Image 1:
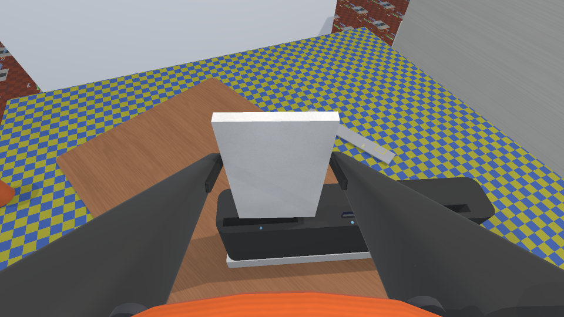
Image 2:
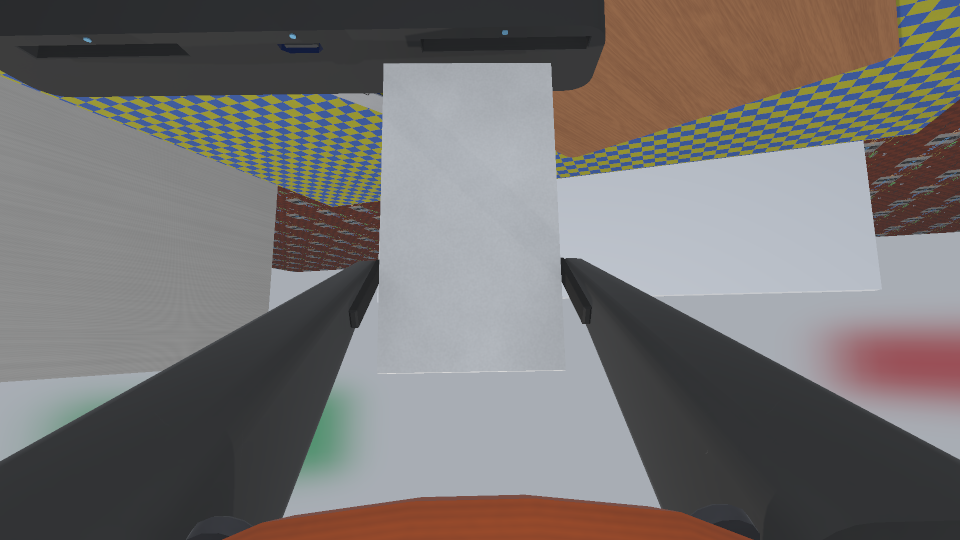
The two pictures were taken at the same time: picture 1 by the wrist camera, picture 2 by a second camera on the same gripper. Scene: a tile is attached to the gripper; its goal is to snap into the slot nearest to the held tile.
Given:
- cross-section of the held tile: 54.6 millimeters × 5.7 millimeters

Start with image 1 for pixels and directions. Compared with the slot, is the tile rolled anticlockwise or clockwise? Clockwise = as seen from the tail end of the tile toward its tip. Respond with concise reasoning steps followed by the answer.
Across its tip, its midline runs from (239, 214) to (314, 213)
Matched to the slot, that would run from (239, 216) to (314, 211)
So it's rolled about 3° clockwise
Answer: clockwise
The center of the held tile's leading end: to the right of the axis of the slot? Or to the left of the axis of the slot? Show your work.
Tip at (277, 214), slot at (260, 219)
Gap along the axis ≈ 8.1 mm
Pushed straight in, it lands at (276, 218)
Its miss has a component of 16.3 px to the right
Scale that way ≈ 1.33 px/mm
Offset = 16.3 / 1.33 = 12.3 mm
Answer: right
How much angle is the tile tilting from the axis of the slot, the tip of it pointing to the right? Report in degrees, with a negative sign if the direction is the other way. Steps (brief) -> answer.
Tip at (277, 214)
50 mm back along its center line: (276, 177)
If it were straight, that would be at (278, 175)
The difference has a component of 1.9 px to the left
At about 1.73 px/mm, that's 1.9 / 1.73 = 1.1 mm
Its tail end leans asin(1.1 / 50) = 1° that way, so its tip points to the right
Answer: 1
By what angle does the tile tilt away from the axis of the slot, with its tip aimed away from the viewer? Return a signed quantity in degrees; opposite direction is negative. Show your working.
Tip at (277, 214)
50 mm back along its center line: (276, 177)
If it were straight, that would be at (278, 175)
The difference has a component of 1.8 px toward the viewer
At about 1.43 px/mm, that's 1.8 / 1.43 = 1.3 mm
Its tail end leans asin(1.3 / 50) = 1° that way, so its tip points away from the viewer
Answer: 1
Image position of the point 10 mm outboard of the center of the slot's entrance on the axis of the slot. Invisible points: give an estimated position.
(260, 213)
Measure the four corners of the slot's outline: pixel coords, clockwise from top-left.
(223, 217), (296, 213), (297, 221), (222, 226)
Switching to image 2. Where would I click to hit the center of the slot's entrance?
(504, 44)
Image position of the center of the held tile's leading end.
(467, 68)
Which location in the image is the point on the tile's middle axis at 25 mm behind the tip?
(468, 138)
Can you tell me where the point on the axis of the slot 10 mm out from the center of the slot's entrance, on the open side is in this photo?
(504, 72)
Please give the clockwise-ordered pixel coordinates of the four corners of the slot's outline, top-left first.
(420, 39), (590, 36), (586, 49), (423, 52)
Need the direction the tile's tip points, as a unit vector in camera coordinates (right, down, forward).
[-0.02, -0.99, 0.17]
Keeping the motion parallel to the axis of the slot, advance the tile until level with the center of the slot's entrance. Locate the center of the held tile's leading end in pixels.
(467, 45)
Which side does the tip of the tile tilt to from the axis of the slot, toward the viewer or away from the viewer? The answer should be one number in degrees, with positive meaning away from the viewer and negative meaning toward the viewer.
1
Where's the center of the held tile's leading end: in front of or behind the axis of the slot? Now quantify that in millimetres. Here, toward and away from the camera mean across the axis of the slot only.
behind, 0.3 mm
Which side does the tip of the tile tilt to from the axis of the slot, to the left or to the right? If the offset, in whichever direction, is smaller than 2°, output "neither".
neither
